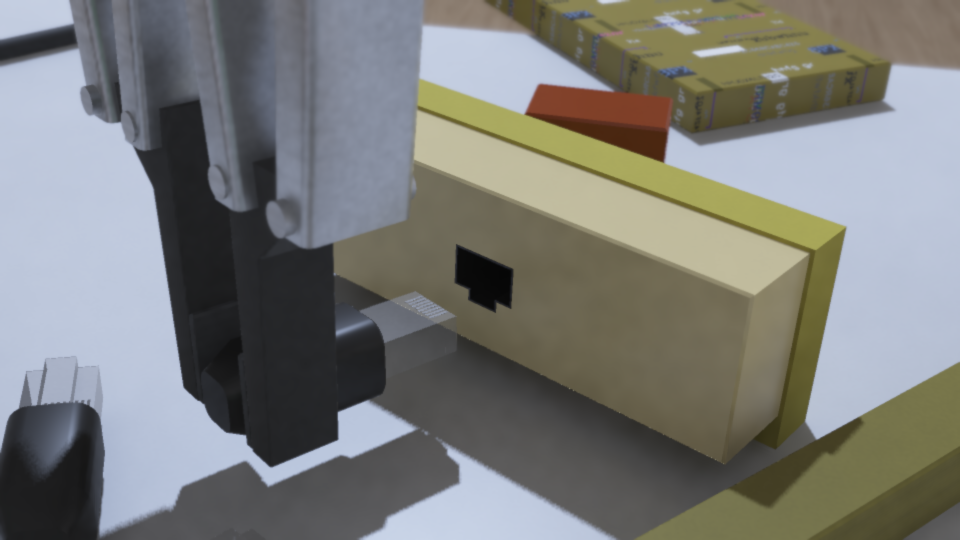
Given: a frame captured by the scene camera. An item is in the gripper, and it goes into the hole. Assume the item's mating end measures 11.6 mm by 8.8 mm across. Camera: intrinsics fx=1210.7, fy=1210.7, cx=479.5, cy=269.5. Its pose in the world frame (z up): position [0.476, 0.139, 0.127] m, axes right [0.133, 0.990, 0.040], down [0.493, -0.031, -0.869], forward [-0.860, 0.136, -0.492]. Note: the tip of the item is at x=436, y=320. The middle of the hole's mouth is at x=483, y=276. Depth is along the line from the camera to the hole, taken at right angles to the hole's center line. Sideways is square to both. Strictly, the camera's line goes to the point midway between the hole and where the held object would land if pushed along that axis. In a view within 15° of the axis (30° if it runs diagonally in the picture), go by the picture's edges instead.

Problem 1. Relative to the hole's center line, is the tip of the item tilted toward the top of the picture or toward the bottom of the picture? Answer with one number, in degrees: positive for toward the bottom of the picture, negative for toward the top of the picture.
8
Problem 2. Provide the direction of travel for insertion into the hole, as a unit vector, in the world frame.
[-0.68, 0.74, 0.00]
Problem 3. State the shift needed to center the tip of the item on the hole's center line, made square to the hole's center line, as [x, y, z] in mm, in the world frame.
[-0.3, -0.2, 3.3]
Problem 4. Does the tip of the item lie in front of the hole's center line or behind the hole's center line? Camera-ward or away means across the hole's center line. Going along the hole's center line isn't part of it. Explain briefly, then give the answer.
Tip at x=436, y=320, hole at x=483, y=276
Gap along the axis ≈ 12.6 mm
Pushed straight in, it lands at x=484, y=292
Its miss has a component of 7.6 px away from the viewer
Scale that way ≈ 3.85 px/mm
Offset = 7.6 / 3.85 = 2.0 mm
Answer: Behind
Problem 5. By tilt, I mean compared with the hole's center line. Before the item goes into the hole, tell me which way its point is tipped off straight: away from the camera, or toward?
Toward
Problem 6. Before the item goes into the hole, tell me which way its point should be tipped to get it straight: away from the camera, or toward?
Away
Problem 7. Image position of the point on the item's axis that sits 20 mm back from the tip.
x=336, y=357
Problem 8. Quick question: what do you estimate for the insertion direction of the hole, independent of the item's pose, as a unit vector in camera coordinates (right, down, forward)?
[0.64, -0.36, 0.68]
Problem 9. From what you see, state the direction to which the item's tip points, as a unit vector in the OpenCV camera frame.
[0.78, -0.27, 0.56]
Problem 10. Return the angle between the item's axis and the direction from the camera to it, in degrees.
59
